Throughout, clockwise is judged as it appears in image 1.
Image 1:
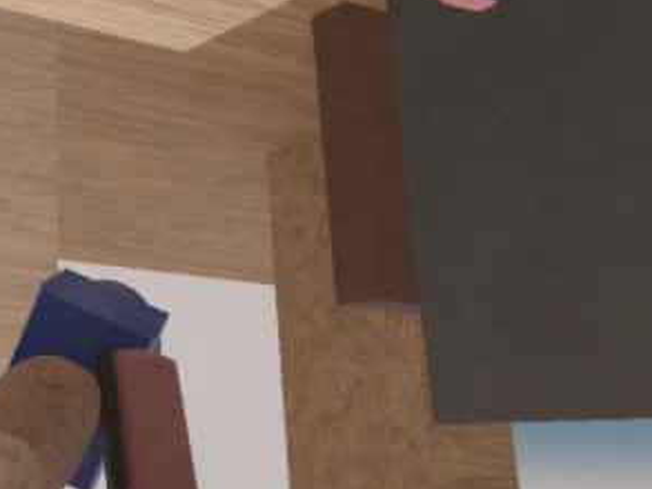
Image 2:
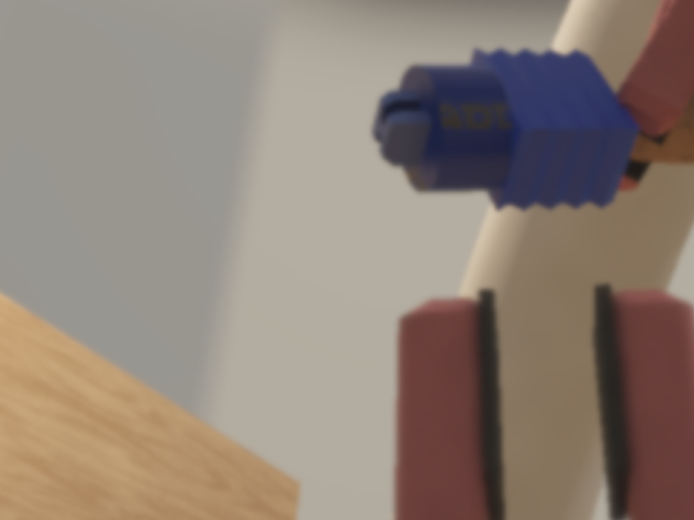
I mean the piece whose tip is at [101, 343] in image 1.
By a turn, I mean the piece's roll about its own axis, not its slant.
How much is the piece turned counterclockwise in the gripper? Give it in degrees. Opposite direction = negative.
-26
